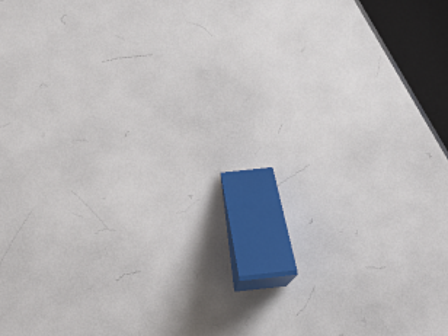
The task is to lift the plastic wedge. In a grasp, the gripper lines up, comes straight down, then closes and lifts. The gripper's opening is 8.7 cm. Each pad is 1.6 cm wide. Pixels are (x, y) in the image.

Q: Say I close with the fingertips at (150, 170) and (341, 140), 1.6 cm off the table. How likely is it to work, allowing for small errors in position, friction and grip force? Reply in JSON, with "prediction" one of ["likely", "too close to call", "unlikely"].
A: {"prediction": "unlikely"}
